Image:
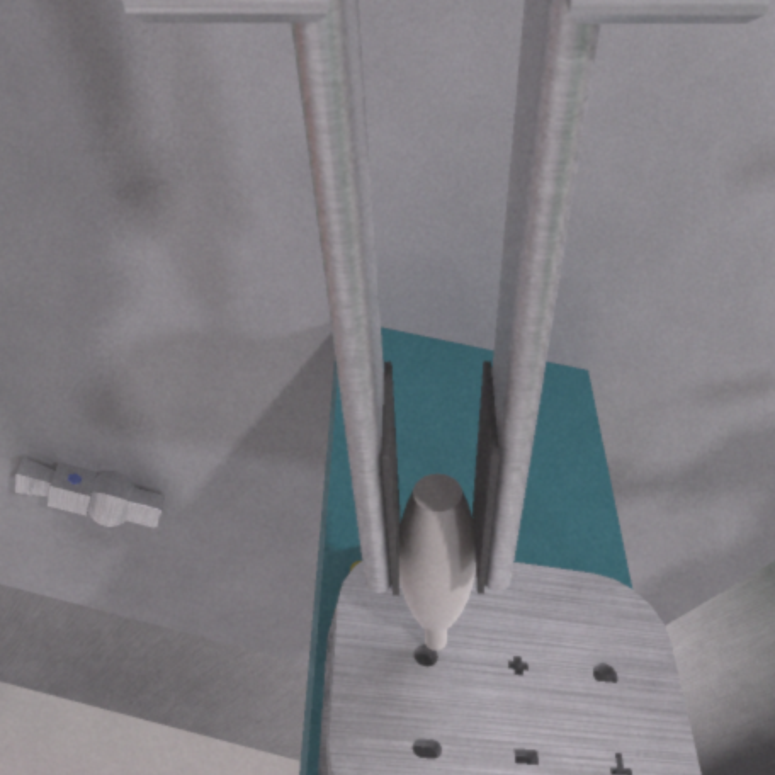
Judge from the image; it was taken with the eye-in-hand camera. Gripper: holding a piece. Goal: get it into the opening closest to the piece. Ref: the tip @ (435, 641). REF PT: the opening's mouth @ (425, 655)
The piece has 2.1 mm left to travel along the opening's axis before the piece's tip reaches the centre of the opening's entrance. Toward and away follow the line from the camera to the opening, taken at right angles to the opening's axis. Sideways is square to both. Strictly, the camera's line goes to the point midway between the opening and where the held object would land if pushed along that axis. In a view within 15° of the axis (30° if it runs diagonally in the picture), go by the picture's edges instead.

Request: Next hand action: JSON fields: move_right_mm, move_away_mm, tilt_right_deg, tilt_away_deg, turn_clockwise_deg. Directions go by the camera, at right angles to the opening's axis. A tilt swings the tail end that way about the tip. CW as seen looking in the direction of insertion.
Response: {"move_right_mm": -0.5, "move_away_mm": -3.2, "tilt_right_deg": 12, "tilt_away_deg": 8, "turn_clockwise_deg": 0}
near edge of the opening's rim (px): (420, 665)
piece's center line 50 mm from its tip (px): (437, 497)
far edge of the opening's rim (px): (430, 646)
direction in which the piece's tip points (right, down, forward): [-0.01, 0.55, 0.84]
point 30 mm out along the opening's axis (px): (465, 580)
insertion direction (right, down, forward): [-0.26, 0.56, 0.79]
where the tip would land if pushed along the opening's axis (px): (433, 645)
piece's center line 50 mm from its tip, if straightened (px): (512, 495)
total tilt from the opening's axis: 15°
